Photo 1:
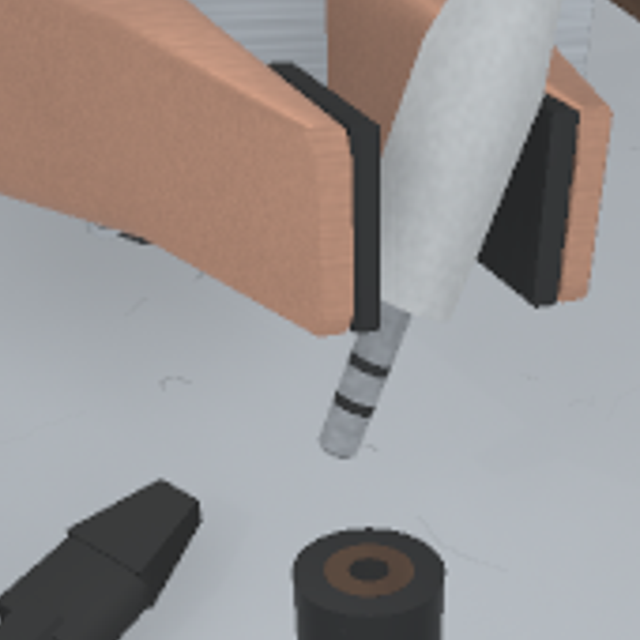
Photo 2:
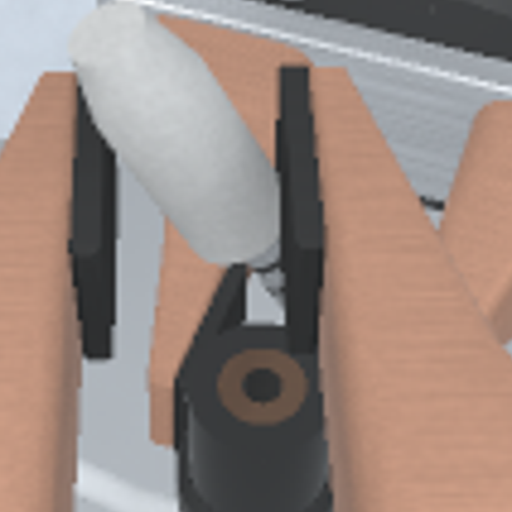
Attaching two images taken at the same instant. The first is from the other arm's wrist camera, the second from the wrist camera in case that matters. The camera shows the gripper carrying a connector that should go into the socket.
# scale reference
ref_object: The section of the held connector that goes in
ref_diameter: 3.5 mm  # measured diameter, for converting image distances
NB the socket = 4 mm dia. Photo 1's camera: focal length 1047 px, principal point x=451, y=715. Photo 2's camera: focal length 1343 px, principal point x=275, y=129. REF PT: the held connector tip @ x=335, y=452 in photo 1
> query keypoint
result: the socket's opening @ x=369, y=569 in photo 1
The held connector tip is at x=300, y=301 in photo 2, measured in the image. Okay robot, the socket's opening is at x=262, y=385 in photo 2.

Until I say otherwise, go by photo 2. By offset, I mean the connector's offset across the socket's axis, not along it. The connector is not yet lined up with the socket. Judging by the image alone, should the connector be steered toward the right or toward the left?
Toward the left
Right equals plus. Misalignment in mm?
3.1 mm
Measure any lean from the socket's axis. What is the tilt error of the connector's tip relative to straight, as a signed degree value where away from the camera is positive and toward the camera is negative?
+3.3°
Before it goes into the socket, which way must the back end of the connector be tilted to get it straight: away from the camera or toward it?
The back end must be tilted 3.3° away from the camera.
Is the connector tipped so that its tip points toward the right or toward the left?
Its tip points toward the right.
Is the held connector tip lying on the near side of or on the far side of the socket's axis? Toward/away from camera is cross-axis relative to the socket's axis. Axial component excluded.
Far side
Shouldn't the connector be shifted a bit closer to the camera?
Yes
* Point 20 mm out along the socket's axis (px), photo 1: x=366, y=371
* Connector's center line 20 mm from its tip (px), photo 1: x=425, y=219
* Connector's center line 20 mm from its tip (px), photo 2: x=209, y=176
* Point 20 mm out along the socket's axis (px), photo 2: x=266, y=264
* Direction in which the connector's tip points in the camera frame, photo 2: [0.38, 0.60, 0.71]
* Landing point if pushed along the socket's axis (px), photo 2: x=294, y=380
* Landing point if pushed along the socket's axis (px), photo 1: x=339, y=579
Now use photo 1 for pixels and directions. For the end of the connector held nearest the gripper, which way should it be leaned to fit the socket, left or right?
left
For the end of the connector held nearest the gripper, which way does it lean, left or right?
right
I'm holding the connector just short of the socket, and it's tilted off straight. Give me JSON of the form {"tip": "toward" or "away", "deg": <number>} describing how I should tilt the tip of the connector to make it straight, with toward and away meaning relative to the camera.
{"tip": "away", "deg": 9.3}
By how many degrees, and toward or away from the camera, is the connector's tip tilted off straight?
9.3 degrees, toward the camera.
